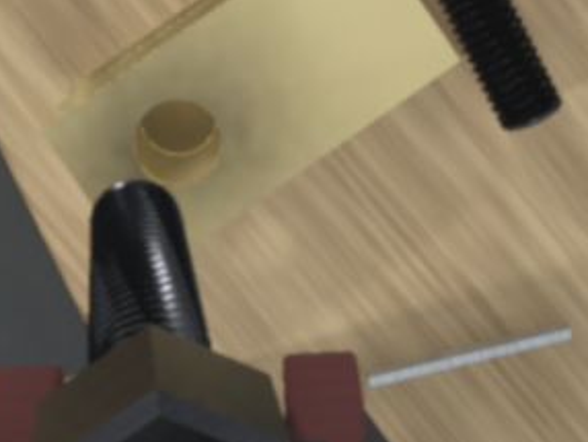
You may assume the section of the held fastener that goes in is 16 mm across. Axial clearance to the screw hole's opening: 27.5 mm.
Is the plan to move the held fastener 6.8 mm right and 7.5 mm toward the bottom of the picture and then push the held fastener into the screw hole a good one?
No. That move goes the wrong way. Swing the held fastener's rear end 4.5° left and 4.3° toward the top of the picture, pivoting on its leading end. Shift the held fastener 6.8 mm right and 7.5 mm toward the top of the picture. Then guide it straight in.
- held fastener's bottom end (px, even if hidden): (136, 221)
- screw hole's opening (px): (177, 143)
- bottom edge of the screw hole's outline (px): (177, 186)
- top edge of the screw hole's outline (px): (177, 99)
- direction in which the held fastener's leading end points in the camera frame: [-0.13, -0.12, 0.98]
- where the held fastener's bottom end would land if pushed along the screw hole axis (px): (142, 182)
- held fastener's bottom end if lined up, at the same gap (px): (176, 177)
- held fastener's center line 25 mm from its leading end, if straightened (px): (128, 269)
